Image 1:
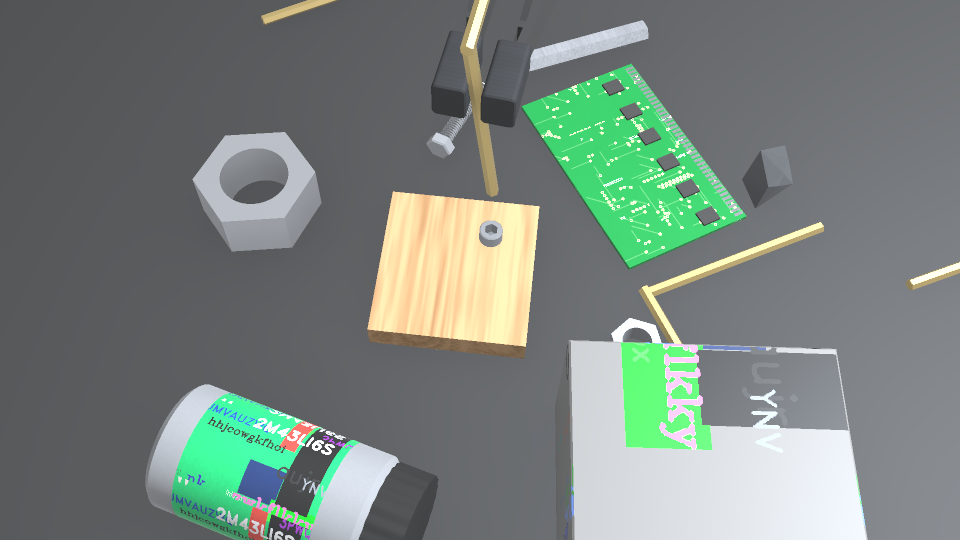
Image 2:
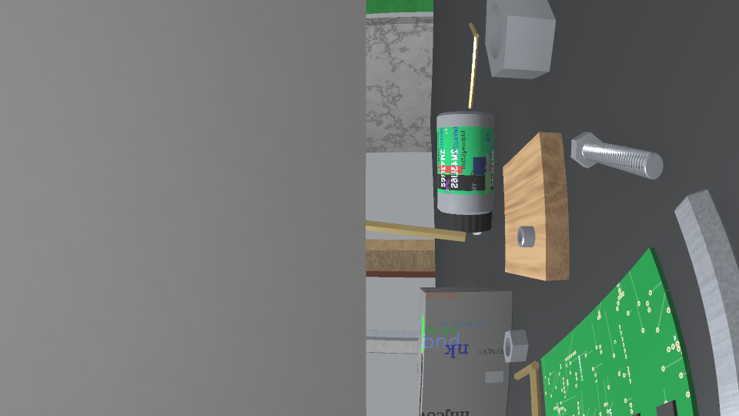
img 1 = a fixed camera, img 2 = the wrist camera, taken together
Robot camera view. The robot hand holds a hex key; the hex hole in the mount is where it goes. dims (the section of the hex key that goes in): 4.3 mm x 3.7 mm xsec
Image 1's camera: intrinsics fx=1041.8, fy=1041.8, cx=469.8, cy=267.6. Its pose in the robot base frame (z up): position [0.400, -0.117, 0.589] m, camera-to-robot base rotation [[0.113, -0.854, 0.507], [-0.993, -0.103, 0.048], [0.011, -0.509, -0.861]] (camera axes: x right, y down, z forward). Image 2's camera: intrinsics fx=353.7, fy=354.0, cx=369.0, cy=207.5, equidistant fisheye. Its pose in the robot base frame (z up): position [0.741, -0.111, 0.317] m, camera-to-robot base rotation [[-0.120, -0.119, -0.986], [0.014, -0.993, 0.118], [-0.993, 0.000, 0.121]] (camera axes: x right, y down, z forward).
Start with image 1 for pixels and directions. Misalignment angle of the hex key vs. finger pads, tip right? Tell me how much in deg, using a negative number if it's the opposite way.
6

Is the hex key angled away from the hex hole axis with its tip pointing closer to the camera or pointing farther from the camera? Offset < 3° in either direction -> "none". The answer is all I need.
none

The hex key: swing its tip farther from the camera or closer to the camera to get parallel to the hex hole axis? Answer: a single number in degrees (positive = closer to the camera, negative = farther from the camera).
2

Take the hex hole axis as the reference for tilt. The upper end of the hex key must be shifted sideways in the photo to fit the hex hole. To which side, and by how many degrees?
Right, 7°

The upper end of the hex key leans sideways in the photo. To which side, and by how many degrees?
Left, 7°
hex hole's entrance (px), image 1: (491, 229)
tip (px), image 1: (492, 192)
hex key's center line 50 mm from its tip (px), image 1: (477, 100)
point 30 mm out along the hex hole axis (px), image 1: (493, 181)
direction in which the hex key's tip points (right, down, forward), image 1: [0.11, 0.49, 0.87]
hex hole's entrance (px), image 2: (519, 236)
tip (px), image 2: (465, 236)
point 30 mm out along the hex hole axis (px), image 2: (446, 237)
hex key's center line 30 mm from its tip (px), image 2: (389, 227)
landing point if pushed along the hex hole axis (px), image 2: (520, 236)
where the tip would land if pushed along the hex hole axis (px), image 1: (490, 228)

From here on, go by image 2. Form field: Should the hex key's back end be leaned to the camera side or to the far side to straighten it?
The back end should be leaned 2° to the camera side.

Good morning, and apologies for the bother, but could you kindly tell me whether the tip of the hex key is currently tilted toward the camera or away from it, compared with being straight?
Toward
